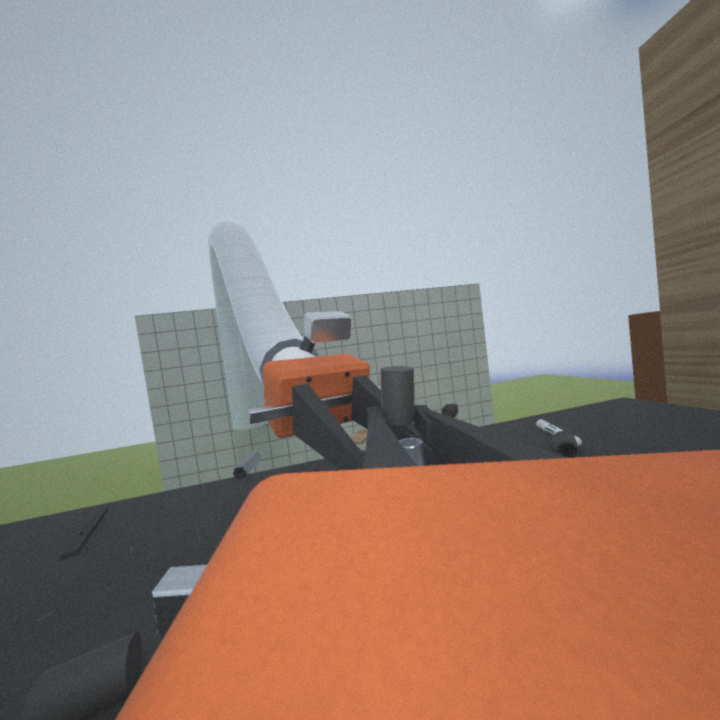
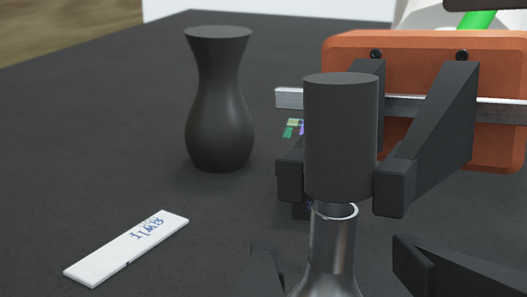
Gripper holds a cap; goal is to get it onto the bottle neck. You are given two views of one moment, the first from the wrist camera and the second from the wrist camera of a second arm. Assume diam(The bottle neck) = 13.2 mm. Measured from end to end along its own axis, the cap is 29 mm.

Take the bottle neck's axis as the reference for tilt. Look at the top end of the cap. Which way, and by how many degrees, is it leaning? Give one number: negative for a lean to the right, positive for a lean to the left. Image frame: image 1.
-6°

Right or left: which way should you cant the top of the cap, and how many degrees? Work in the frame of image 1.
Left, 6 degrees

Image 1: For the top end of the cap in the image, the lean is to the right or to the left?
right

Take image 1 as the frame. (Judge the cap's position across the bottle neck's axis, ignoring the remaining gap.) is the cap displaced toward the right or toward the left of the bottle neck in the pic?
toward the left

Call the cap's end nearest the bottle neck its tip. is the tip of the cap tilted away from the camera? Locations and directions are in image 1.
yes

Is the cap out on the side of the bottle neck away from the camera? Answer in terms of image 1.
Yes

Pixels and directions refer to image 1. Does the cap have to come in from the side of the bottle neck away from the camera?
Yes

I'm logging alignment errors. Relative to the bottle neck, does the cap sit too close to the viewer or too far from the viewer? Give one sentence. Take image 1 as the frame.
It sits too far from the viewer.
